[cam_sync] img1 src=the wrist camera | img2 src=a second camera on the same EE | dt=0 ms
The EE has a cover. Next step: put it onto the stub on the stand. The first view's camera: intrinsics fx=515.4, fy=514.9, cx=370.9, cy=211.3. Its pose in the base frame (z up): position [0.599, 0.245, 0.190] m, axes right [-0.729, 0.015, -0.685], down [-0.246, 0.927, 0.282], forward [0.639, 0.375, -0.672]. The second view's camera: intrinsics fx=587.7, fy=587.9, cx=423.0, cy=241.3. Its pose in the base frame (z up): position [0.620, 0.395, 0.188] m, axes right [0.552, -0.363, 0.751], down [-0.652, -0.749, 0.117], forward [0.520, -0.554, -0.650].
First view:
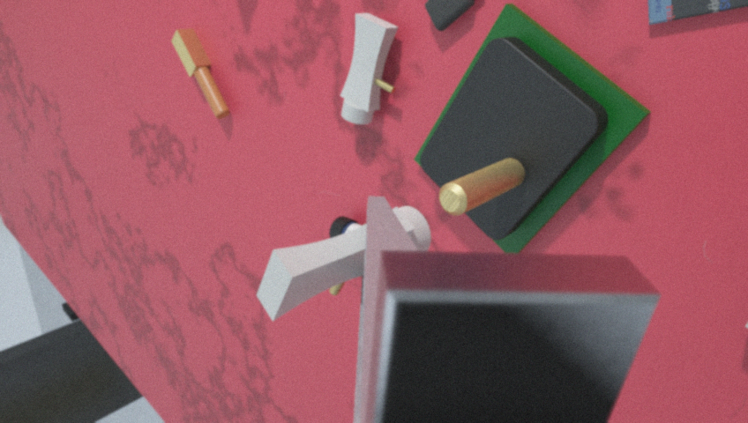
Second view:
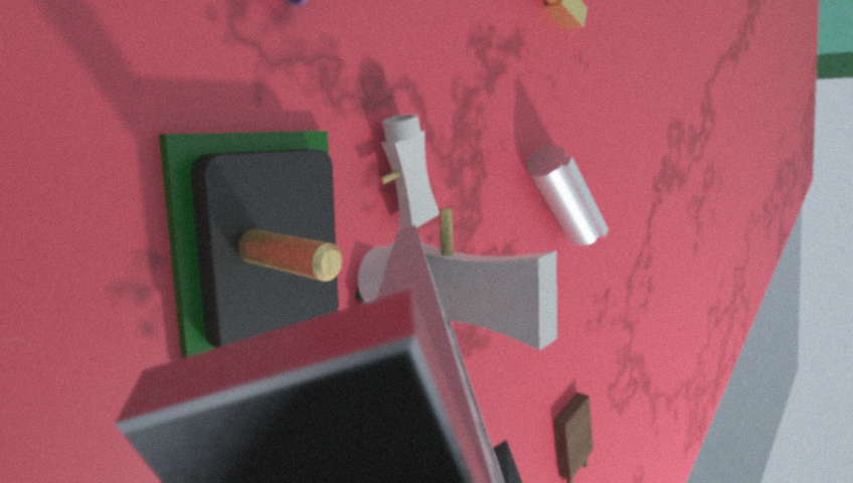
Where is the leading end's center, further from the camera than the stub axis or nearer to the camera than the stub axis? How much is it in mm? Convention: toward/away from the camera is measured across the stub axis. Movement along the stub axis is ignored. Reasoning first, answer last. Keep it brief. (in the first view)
The first view: leading end at (411, 231), stub at (449, 200)
The second view: leading end at (378, 275), stub at (331, 263)
Let g be the gap along the axis, d the offset away from the first view's camera, and s the offset downward in the first view
s ≈ 3.5 mm
In the first view it looks 13.9 mm out along the axis: 0.63 g + 0.77 d - 0.01 s = 13.9
In the second view it looks 0.7 mm across the axis (down is positive): -1.0 d - 0.06 s = 0.7
Solving: g = 23.2 mm, d = -0.9 mm
So: nearer, 0.9 mm
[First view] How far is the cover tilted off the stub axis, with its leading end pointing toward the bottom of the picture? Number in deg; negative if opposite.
3
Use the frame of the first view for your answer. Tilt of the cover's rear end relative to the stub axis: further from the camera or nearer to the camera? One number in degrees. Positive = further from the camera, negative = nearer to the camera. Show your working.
If it were straight, the cover would be seen about 45° from end-on
It's seen about 48° from end-on
Its rear end leans 48 - 45 = 3° further from the camera, so its leading end points nearer to the camera
So: 3
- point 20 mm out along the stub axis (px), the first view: (411, 218)
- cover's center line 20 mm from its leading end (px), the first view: (361, 251)
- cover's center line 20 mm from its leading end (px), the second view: (440, 284)
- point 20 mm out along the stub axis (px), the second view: (379, 273)
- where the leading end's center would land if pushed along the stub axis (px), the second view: (321, 263)
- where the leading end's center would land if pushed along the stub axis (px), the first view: (456, 209)
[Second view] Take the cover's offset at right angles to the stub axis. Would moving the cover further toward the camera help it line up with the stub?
No
